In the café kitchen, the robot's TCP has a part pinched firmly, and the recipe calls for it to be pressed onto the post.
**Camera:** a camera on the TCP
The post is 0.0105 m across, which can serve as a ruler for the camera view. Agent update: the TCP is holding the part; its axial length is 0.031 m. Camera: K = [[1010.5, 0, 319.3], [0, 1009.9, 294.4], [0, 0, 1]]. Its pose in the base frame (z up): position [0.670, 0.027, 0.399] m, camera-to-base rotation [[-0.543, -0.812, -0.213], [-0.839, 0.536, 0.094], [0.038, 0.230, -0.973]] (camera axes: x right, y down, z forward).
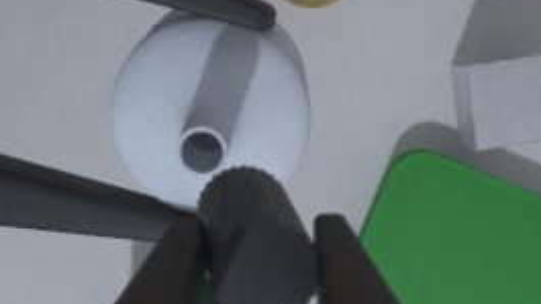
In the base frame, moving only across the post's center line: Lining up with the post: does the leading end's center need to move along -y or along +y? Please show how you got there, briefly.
Move right ≈ -9.2 mm, along [-0.54, -0.84, 0.00]
Move down in the image ≈ -2.7 mm, along [-0.83, 0.53, -0.16]
y: -9.2 × -0.84 + -2.7 × 0.53 = 6.3 mm
=> +y
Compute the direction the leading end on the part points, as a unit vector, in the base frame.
[0.21, 0.03, -0.98]
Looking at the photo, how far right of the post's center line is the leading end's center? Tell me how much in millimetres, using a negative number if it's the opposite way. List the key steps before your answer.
Leading end at (243, 210), post at (201, 152)
Gap along the axis ≈ 30.8 mm
Pushed straight on, it lands at (248, 164)
Its miss has a component of 45.7 px right
Scale that way ≈ 4.98 px/mm
Offset = 45.7 / 4.98 = 9.2 mm
=> 9.2
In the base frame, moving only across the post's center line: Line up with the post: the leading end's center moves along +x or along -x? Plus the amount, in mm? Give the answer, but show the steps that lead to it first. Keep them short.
Move right ≈ -9.2 mm, along [-0.54, -0.84, 0.00]
Move down in the image ≈ -2.7 mm, along [-0.83, 0.53, -0.16]
x: -9.2 × -0.54 + -2.7 × -0.83 = 7.2 mm
=> +x, 7.2 mm
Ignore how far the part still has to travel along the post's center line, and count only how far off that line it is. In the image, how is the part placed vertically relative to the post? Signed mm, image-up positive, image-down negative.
-2.7 mm
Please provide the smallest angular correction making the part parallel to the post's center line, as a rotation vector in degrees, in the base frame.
[-7, 4, -1]
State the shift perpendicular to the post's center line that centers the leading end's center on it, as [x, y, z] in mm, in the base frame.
[7.2, 6.3, 0.4]
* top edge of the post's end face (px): (200, 126)
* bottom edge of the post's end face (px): (203, 177)
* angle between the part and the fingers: 9°
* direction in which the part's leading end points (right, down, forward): [-0.18, -0.37, 0.91]
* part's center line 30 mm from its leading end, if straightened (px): (236, 272)
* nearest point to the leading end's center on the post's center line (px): (189, 196)
